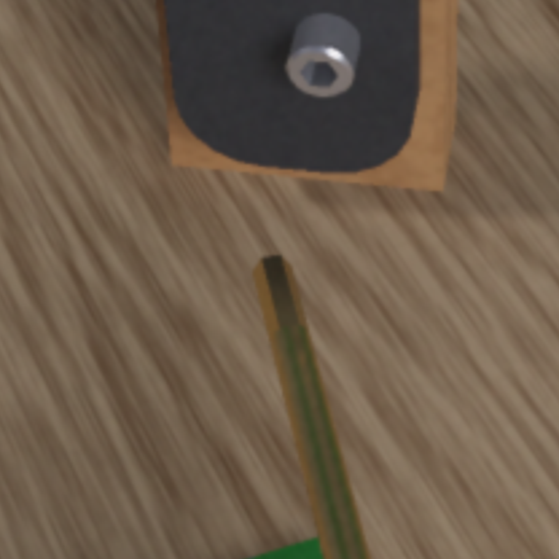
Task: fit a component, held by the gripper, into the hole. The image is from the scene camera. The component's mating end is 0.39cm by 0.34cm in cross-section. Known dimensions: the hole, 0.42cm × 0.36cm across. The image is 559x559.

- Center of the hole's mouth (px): (319, 74)
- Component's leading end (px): (271, 267)
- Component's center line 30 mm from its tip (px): (332, 503)
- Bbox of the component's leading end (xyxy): [252, 253, 290, 280]
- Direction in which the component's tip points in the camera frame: [-0.21, -0.57, 0.79]
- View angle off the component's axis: 44°
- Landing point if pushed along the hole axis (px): (319, 74)
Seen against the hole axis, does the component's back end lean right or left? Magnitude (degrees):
Right, 19°
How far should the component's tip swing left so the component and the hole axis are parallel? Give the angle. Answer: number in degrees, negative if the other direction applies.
-19
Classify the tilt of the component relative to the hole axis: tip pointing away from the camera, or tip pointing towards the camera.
Away
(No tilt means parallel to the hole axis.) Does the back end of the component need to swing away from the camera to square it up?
Yes
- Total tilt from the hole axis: 21°
